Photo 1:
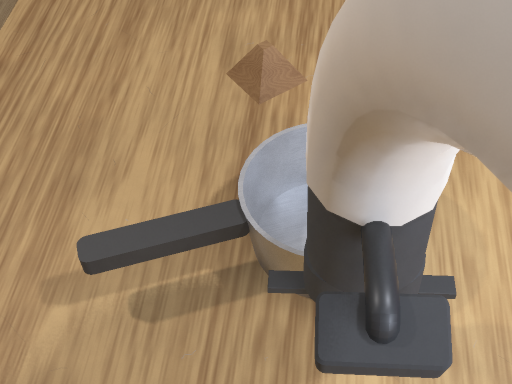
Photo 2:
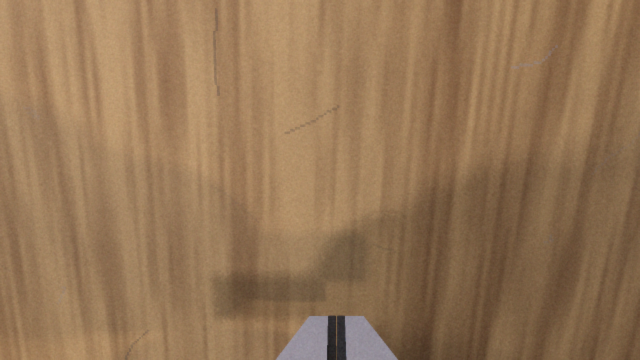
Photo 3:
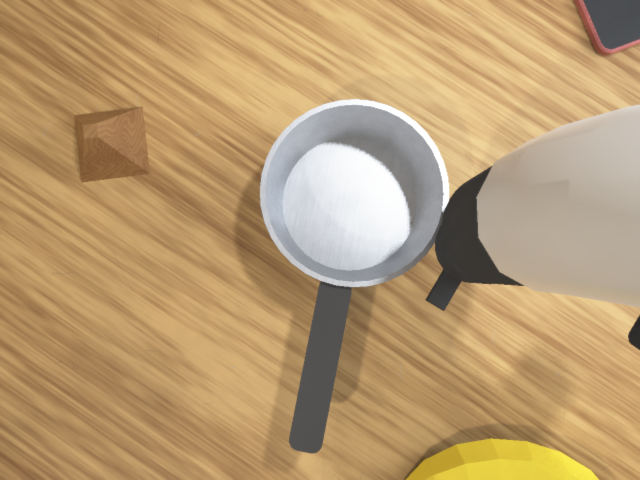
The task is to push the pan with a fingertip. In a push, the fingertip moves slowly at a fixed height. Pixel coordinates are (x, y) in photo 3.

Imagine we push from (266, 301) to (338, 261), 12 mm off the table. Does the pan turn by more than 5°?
Yes.
